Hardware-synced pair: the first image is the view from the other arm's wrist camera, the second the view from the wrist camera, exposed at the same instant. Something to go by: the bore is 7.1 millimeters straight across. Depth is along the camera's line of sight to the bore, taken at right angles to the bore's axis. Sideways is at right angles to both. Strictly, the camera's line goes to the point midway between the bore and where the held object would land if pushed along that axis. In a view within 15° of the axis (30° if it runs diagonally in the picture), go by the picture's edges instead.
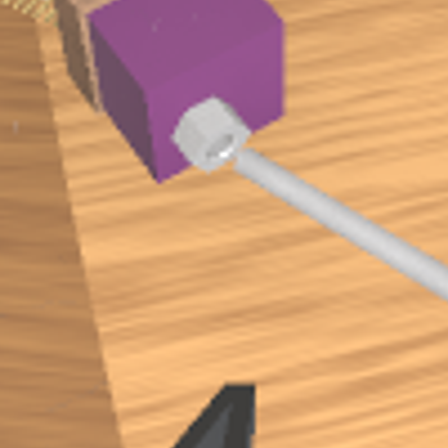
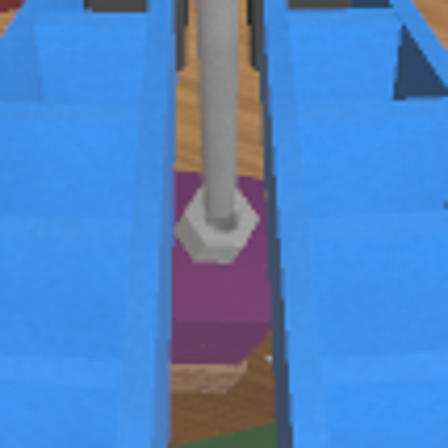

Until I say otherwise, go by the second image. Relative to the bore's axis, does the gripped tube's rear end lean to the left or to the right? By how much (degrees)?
left, 11.6 degrees
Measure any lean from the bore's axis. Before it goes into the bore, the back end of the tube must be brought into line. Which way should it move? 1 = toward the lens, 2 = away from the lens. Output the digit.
2
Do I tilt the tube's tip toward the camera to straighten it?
Yes.
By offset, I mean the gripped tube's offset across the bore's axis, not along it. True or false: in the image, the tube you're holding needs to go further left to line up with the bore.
False
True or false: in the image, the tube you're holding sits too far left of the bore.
True
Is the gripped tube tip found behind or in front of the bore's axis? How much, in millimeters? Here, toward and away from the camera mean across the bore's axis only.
in front, 1.3 mm
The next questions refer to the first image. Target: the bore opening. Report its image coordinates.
[221, 147]
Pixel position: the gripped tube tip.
[243, 159]
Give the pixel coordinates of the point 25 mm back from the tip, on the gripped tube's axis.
[328, 211]
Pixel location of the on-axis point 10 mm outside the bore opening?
[244, 177]
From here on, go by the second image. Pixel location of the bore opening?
[222, 215]
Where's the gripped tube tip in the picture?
[219, 203]
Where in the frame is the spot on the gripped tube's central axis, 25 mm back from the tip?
[219, 155]
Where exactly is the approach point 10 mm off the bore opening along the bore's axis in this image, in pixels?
[236, 194]
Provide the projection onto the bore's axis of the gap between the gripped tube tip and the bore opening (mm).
5.7 mm
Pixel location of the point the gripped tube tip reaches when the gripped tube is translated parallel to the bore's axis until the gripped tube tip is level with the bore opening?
[211, 215]
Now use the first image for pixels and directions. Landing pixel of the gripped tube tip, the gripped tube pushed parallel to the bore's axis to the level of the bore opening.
[229, 142]
